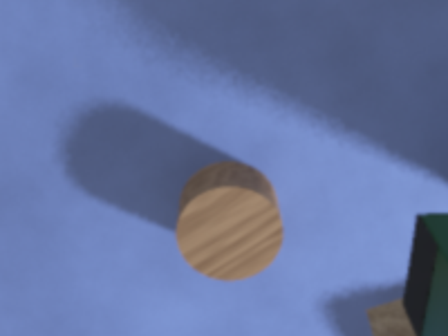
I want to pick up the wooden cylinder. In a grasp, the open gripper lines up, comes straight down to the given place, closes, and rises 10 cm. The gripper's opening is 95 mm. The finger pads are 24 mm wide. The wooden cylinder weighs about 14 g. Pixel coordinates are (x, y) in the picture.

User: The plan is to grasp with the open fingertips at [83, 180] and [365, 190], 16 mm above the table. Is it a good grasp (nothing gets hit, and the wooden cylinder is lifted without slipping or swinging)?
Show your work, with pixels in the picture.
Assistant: Way in: clear.
The fingers overlap it by 7 mm from their tips.
Width at the pads: 34 mm
Once gripped, the pads press on it about 10° from head-on.
Weight: about 14 g
Center of mass: [229, 220], 11 mm horizontally from the middle of where it's gripped
The pads can hold that.
Answer: Yes
